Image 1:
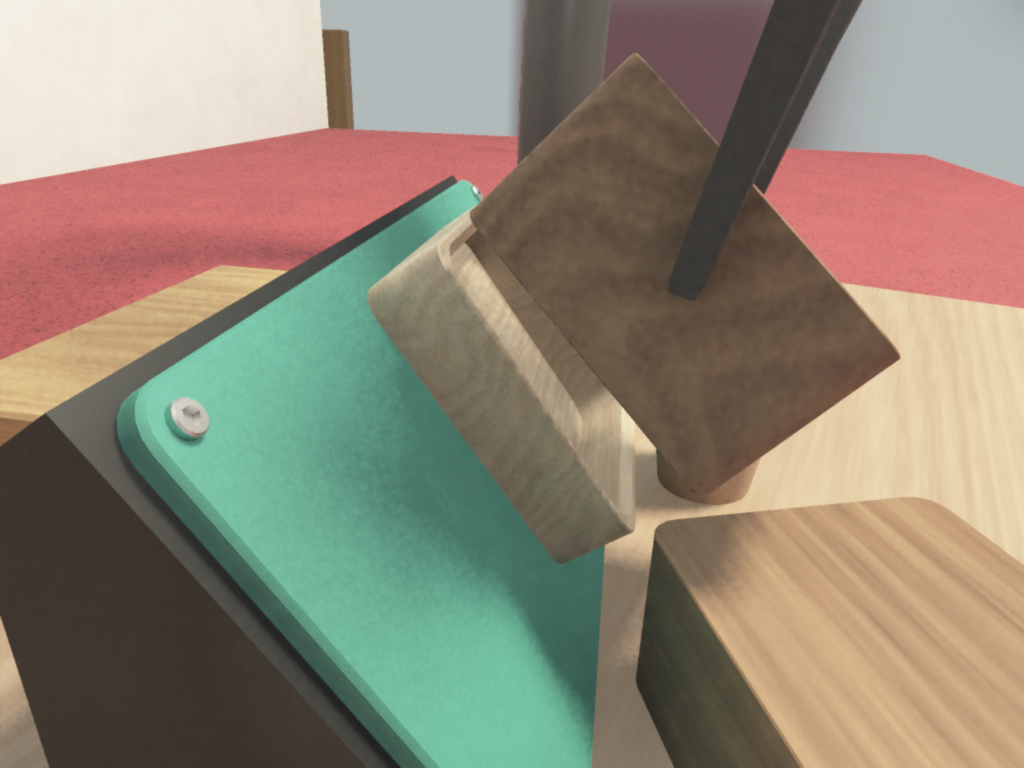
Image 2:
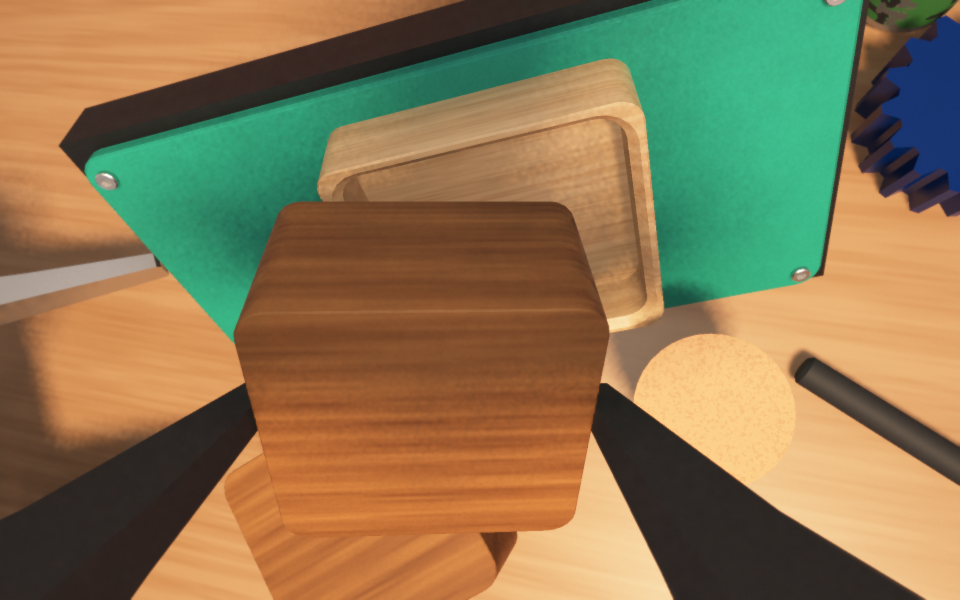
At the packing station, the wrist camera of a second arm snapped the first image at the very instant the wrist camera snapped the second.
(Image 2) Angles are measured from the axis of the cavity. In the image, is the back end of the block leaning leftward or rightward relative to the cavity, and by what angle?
Rightward, 2°

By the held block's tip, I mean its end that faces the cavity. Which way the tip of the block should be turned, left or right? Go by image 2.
It should be turned to the right.

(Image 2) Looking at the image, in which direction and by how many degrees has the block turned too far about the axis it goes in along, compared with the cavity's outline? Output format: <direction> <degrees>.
clockwise 17

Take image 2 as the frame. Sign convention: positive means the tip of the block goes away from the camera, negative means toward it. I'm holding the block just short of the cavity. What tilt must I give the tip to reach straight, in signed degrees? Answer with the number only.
-10

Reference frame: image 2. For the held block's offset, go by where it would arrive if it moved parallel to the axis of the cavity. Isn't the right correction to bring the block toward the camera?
Yes

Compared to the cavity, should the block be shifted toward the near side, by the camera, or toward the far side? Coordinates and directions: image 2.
Toward the near side, 5.2 mm.

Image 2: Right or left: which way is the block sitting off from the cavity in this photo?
left

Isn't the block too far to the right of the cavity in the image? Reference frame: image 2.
No

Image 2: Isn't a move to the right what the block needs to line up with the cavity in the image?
Yes
